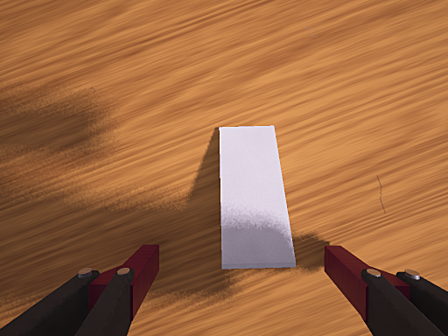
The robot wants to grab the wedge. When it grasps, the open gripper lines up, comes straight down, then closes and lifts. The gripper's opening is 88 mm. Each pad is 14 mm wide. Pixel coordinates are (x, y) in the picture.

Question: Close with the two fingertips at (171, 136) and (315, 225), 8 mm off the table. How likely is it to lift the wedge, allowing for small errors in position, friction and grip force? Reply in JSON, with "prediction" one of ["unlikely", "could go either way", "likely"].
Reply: {"prediction": "could go either way"}
